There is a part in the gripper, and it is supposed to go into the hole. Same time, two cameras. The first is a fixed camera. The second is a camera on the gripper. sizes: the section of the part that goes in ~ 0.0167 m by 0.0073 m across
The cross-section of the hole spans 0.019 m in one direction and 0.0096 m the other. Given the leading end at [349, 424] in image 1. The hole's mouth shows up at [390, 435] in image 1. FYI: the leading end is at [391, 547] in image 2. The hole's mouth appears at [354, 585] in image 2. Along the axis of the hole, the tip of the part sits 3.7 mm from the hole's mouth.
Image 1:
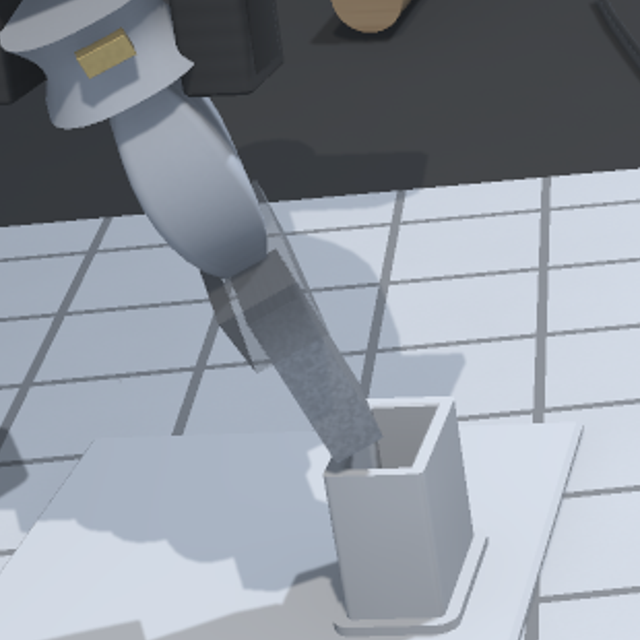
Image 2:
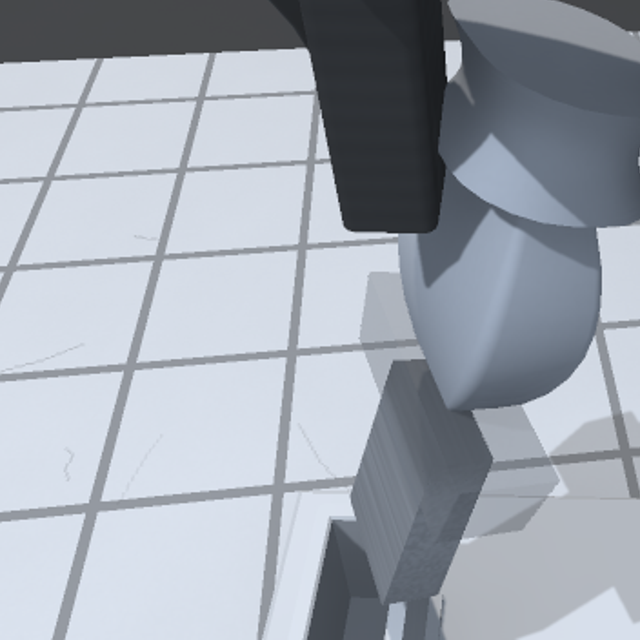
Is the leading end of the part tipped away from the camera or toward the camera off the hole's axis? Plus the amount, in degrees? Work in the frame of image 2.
4° toward

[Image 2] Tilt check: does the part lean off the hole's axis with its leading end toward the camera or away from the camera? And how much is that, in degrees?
4° toward
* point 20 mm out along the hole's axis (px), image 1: [370, 307]
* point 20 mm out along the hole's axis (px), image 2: [334, 499]

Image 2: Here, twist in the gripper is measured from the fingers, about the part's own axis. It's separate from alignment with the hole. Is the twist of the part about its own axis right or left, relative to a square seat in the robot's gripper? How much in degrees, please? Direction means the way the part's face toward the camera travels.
25° right

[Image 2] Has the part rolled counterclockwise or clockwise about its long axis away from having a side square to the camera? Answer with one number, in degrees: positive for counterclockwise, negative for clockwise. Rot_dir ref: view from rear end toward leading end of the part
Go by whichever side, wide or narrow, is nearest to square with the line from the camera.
32

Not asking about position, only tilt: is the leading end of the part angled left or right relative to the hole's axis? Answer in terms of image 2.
left
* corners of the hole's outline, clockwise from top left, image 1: [372, 405], [437, 403], [409, 466], [341, 468]
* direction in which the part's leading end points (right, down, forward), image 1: [0.35, 0.77, 0.53]
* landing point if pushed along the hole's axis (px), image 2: [393, 562]
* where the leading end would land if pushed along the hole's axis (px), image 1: [353, 447]

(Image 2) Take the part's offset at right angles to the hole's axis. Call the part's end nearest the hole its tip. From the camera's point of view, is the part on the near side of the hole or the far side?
The far side.

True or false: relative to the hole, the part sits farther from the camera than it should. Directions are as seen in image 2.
True

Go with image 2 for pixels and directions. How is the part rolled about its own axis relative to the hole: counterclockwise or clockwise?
counterclockwise

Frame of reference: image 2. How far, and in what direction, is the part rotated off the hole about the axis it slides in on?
23 degrees counterclockwise
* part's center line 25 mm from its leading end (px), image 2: [441, 408]

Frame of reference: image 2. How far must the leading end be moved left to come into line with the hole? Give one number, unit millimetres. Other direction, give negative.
5.4

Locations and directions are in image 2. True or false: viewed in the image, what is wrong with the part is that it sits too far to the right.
True
